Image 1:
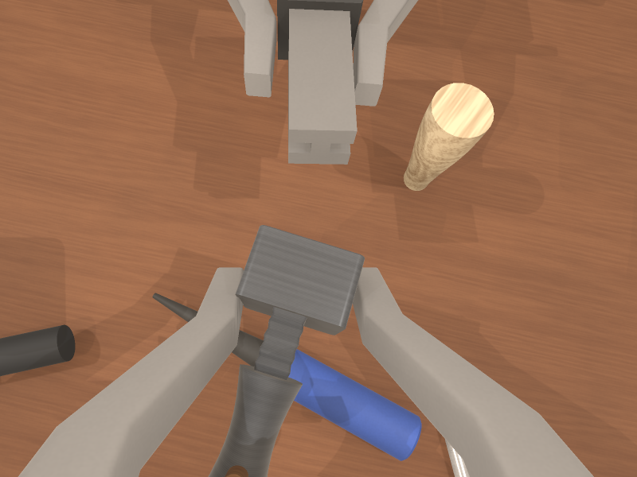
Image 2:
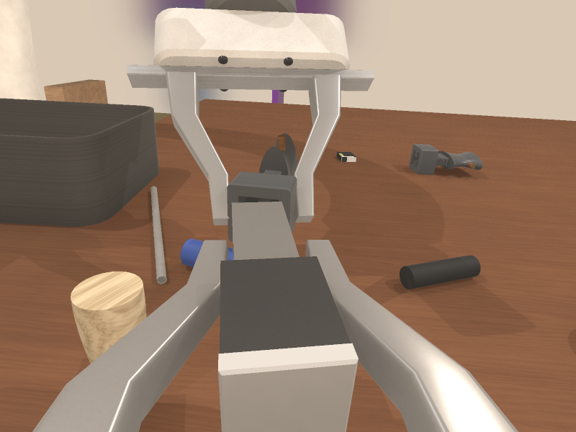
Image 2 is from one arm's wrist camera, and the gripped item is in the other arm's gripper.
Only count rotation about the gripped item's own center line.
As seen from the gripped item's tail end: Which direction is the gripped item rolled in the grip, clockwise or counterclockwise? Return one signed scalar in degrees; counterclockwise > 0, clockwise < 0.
0
